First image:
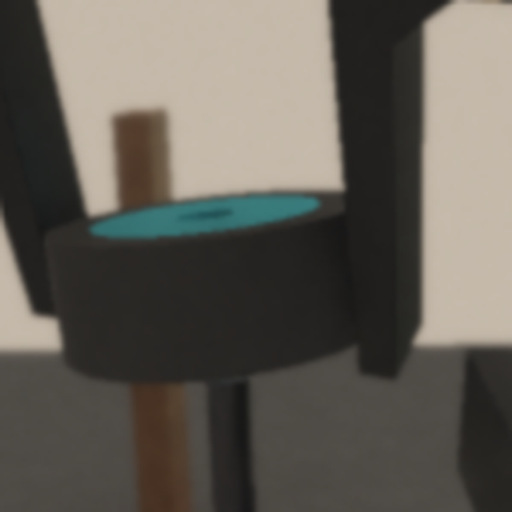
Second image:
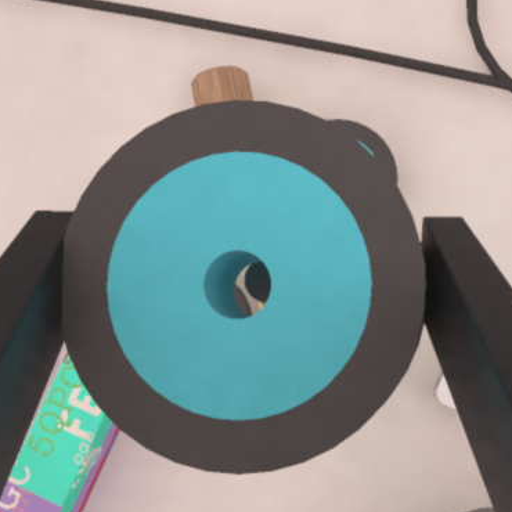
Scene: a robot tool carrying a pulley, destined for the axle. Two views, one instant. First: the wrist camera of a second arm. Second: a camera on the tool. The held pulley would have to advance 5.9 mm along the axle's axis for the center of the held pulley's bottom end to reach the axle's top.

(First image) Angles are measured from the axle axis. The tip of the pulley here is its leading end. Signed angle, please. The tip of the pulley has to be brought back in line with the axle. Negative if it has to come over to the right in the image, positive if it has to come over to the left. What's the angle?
4°
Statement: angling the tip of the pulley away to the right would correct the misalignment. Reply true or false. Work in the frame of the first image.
false
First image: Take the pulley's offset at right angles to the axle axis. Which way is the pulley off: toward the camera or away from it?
Toward the camera, 2.1 mm.
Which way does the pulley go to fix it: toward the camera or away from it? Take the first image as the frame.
Away from the camera, 2.1 mm.
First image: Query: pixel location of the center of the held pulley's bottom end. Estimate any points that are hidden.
(221, 342)
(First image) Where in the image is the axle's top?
(227, 378)
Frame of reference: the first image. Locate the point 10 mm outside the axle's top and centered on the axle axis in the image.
(224, 311)
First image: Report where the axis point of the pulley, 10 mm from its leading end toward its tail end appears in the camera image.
(212, 275)
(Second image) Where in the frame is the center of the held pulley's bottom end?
(263, 290)
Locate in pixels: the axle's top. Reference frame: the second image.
(266, 279)
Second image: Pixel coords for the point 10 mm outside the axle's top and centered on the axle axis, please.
(258, 272)
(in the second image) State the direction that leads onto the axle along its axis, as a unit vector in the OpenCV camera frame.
[0.06, 0.11, 0.99]
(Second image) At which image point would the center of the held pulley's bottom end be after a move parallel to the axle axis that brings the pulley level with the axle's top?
(268, 294)
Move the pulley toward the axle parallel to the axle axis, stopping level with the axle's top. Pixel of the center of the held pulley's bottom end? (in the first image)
(223, 381)
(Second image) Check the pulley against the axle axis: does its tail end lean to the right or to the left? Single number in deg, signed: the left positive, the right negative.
3
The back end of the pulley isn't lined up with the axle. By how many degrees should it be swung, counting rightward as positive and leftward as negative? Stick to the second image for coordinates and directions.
+3°
